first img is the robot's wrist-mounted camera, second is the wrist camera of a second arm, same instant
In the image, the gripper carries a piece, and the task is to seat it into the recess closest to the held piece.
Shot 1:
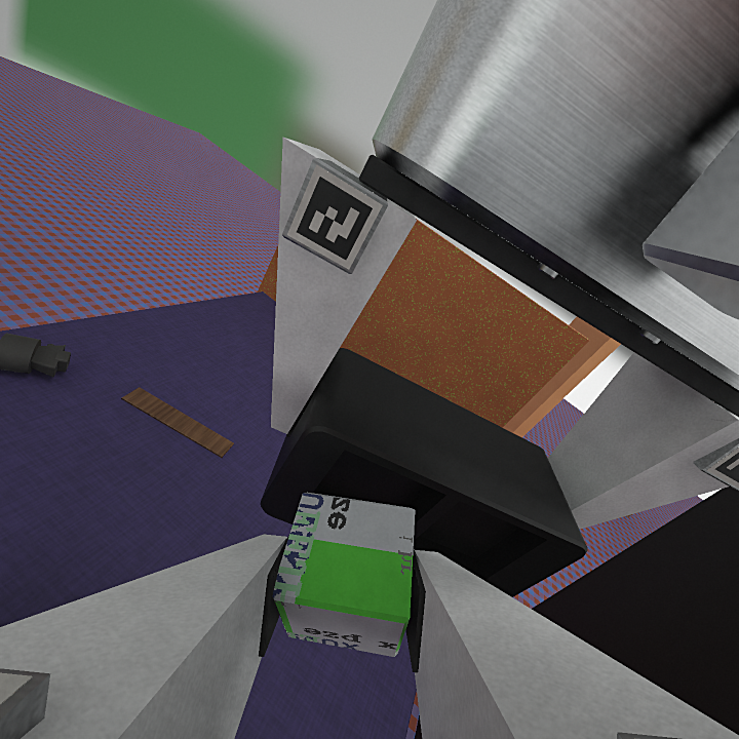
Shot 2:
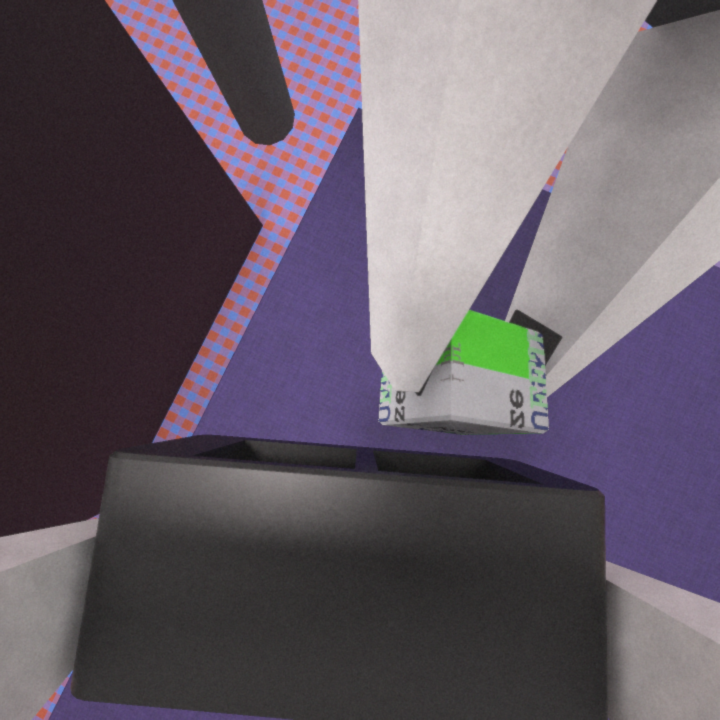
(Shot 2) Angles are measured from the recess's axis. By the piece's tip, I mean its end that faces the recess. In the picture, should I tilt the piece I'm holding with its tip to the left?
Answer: Yes

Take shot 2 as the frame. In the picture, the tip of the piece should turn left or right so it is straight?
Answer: left

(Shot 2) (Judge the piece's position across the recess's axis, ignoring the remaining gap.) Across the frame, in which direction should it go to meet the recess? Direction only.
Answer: left

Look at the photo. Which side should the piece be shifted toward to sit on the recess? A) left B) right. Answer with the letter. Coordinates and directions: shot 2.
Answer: A

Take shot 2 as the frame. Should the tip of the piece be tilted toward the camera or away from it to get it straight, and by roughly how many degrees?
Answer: Away from the camera, 7.4°

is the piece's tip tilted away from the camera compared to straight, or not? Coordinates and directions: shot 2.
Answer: no
